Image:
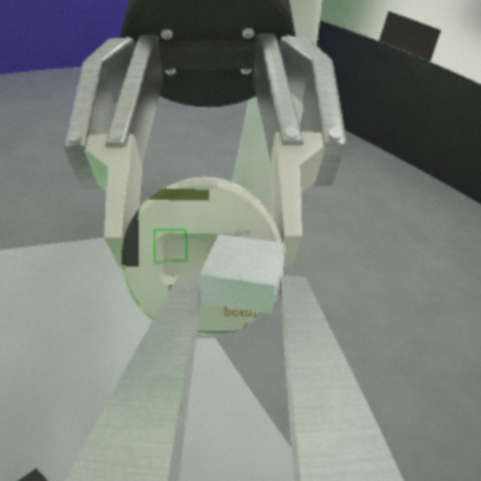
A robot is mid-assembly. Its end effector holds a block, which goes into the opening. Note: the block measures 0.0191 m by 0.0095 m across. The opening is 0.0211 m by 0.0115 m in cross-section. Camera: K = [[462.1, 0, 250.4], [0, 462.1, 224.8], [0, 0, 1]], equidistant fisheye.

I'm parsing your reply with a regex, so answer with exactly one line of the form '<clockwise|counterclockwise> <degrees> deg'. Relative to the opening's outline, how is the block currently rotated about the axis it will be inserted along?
clockwise 3 deg

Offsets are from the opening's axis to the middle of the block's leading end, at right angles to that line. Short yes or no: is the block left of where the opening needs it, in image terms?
No

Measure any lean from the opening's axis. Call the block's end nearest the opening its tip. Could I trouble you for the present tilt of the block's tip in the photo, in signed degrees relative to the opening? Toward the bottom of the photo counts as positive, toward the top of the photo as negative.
-19°

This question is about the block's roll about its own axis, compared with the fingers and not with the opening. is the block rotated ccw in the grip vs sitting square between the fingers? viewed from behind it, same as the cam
no

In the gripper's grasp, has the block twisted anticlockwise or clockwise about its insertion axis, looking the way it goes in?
Clockwise

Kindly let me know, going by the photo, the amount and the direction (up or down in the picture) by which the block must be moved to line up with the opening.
Down, 3 mm

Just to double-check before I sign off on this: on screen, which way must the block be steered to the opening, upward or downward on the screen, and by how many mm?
Downward, 3 mm

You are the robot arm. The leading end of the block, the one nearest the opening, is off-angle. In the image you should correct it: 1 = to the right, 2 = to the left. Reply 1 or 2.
2

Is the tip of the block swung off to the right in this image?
Yes.
